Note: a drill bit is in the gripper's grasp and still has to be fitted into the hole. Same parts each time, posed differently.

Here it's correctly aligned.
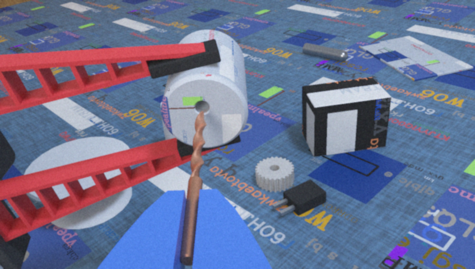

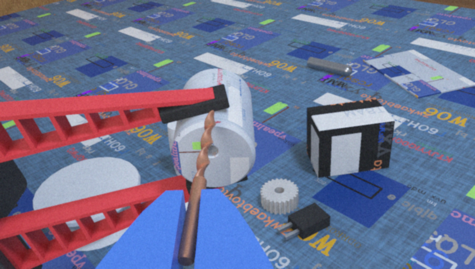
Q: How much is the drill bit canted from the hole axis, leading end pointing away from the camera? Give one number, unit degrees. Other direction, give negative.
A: -0.5
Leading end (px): (211, 114)
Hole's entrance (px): (211, 151)
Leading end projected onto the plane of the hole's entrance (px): (211, 114)
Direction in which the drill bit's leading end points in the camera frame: [0.05, -0.58, 0.81]

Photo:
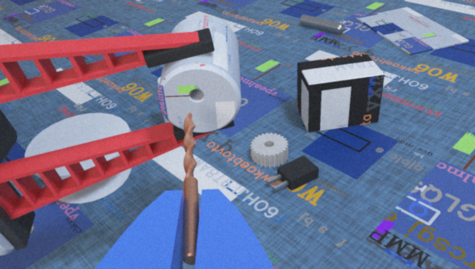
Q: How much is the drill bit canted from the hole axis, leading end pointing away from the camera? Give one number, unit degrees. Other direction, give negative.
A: 6.0
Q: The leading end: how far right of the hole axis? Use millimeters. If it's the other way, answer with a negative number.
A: -2.0
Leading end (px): (189, 117)
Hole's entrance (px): (196, 95)
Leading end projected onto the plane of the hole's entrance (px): (191, 95)
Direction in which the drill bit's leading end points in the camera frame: [-0.10, -0.56, 0.82]

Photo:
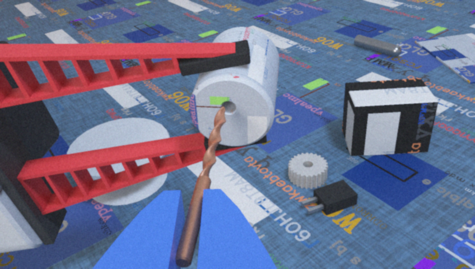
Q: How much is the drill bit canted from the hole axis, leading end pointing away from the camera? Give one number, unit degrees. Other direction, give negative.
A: 0.0
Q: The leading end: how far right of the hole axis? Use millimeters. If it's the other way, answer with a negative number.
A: -1.9
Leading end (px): (222, 111)
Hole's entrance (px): (228, 107)
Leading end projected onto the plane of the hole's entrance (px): (225, 99)
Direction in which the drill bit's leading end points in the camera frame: [0.12, -0.61, 0.79]

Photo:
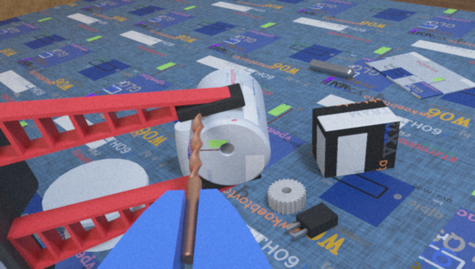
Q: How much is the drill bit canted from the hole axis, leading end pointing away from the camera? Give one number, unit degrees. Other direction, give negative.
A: 1.2
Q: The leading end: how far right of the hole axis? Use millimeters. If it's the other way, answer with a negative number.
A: -11.8
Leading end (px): (198, 118)
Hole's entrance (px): (227, 149)
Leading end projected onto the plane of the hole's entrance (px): (199, 114)
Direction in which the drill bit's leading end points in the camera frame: [-0.04, -0.55, 0.83]

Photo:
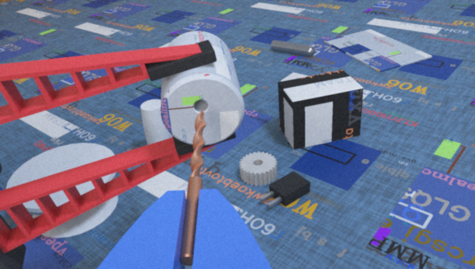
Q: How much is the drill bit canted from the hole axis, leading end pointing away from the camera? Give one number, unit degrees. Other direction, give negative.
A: 0.4
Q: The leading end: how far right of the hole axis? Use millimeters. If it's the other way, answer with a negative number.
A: -0.2
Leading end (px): (201, 115)
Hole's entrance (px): (201, 106)
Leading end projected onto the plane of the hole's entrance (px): (199, 100)
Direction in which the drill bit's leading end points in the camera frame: [-0.02, -0.57, 0.82]
